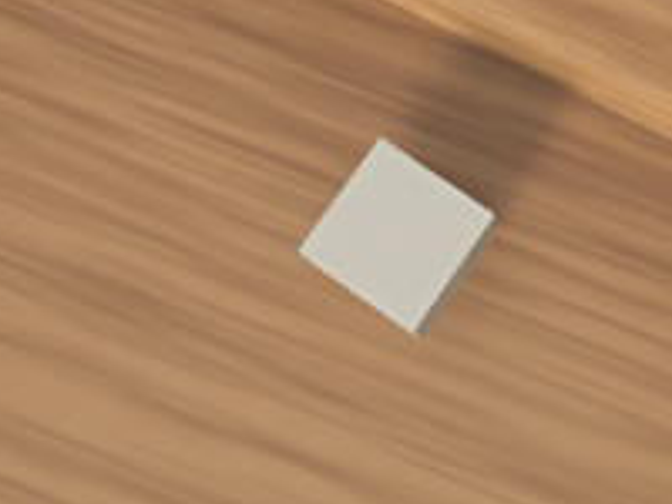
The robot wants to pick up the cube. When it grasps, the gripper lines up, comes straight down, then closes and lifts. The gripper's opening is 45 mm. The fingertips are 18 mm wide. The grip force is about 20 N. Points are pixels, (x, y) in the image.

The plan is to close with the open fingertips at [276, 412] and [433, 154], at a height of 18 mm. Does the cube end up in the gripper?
Yes
